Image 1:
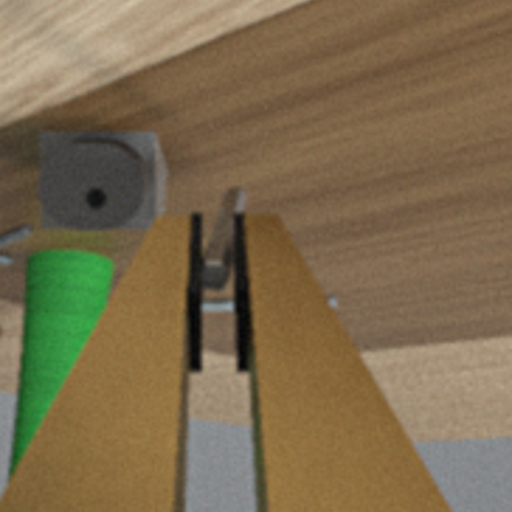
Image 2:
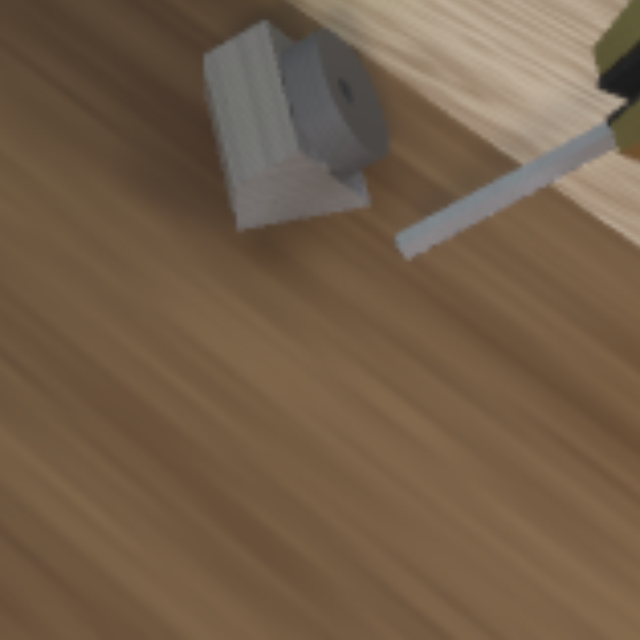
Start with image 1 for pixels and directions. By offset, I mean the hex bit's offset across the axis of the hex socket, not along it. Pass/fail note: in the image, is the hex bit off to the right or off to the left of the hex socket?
Off to the right
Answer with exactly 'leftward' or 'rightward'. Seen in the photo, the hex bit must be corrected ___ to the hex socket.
leftward
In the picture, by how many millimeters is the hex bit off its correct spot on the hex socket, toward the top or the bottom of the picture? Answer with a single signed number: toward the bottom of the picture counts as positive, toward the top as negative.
-1.6 mm
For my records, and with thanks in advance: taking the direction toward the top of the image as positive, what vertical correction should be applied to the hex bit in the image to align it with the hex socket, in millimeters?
-1.6 mm
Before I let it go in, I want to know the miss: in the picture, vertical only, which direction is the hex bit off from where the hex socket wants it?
Up
